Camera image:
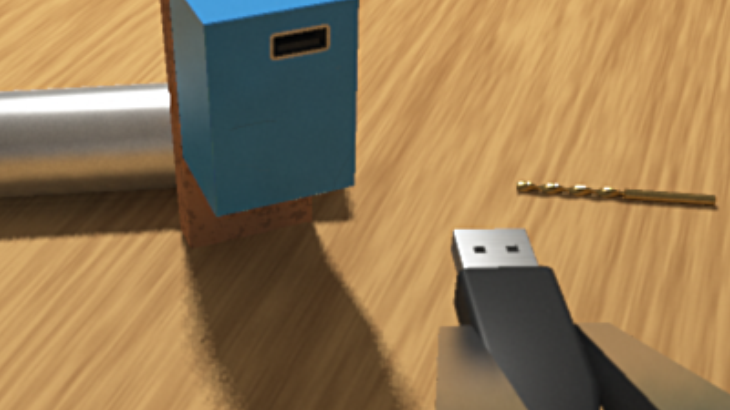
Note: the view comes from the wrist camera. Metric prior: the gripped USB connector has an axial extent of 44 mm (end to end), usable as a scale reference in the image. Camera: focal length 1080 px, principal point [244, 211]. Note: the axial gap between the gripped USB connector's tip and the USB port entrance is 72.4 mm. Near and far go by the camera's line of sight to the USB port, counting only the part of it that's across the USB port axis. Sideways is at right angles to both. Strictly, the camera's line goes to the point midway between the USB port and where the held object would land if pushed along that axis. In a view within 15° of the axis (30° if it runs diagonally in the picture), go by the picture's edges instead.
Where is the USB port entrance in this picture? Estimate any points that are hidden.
[300, 42]
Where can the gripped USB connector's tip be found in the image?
[487, 239]
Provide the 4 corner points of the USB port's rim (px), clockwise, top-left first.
[272, 36], [326, 26], [326, 47], [273, 57]
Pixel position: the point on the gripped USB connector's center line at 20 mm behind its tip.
[513, 319]
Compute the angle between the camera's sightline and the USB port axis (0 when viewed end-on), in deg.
32.8
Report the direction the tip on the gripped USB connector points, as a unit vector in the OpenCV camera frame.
[-0.01, -0.58, 0.81]
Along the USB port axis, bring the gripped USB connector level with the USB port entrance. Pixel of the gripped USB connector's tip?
[324, 56]
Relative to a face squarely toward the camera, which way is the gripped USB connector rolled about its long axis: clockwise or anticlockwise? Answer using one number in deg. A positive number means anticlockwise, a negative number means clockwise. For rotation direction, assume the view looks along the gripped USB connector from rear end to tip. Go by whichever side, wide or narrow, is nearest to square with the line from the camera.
-20.0
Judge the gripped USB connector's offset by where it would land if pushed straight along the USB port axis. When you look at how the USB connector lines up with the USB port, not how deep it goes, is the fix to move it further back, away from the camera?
No
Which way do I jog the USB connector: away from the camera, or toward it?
toward
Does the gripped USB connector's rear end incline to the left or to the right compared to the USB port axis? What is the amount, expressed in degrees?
14.8 degrees left
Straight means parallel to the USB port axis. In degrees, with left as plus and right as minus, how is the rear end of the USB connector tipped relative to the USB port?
+14.8°
